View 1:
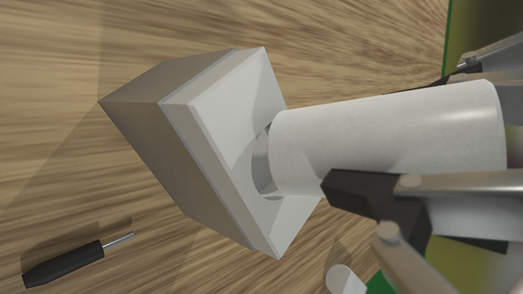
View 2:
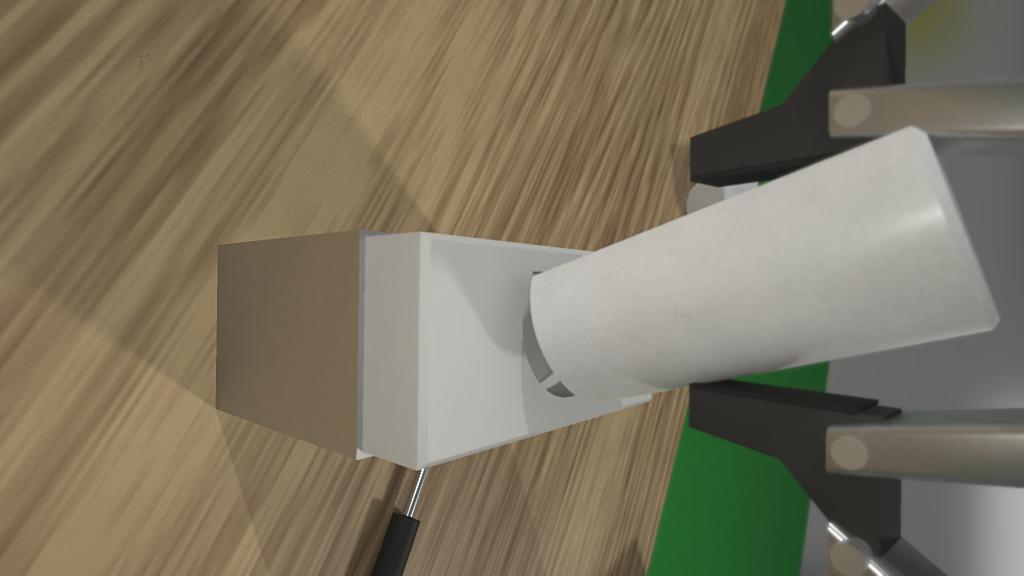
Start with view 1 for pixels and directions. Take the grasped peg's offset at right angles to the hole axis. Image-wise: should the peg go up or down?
Down
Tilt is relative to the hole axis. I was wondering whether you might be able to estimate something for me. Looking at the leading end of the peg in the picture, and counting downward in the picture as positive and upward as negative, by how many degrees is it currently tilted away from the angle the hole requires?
+13°
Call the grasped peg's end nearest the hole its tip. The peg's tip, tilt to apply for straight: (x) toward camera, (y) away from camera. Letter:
y
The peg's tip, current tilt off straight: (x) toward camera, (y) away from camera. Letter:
x
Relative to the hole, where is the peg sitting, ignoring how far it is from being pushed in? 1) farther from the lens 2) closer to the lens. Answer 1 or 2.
2
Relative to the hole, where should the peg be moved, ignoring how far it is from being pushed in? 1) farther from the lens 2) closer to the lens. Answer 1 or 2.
1
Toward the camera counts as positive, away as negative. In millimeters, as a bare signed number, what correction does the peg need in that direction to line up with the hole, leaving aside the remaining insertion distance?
-4.0
